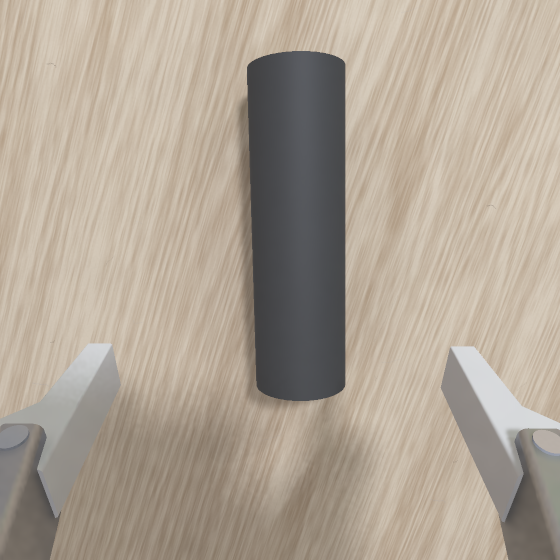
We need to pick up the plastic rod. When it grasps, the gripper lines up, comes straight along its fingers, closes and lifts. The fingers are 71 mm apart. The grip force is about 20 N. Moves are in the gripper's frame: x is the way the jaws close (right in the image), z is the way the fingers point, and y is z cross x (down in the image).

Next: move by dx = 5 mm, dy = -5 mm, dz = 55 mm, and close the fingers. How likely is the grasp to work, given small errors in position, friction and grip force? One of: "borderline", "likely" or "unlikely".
unlikely

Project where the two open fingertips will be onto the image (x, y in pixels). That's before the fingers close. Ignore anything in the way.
[187, 242] and [410, 244]

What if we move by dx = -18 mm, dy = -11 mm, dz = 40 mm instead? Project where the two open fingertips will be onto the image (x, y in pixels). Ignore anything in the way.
[94, 243] and [345, 245]

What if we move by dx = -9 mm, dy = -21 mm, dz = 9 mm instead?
[74, 258] and [408, 261]

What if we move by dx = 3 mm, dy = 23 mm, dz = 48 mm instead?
[185, 326] and [396, 328]

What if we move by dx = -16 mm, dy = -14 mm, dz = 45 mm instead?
[103, 226] and [347, 228]
